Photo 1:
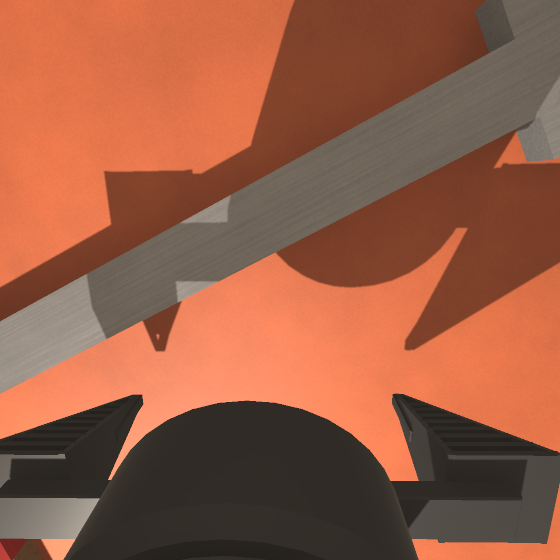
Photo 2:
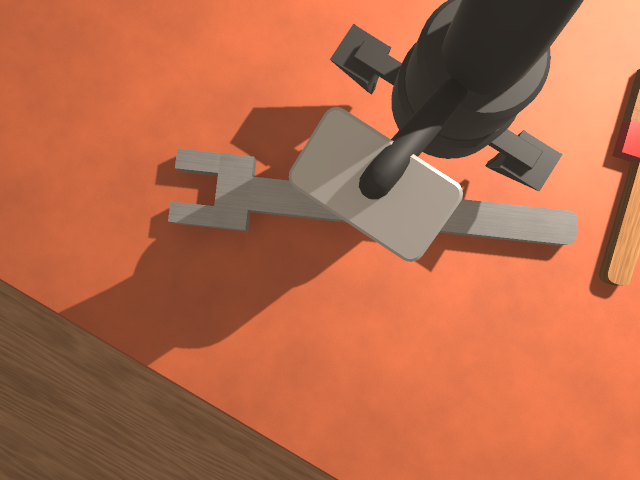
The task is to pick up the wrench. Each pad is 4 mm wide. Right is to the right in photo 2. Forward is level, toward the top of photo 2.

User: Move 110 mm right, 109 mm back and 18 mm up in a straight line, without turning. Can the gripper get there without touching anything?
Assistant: Yes
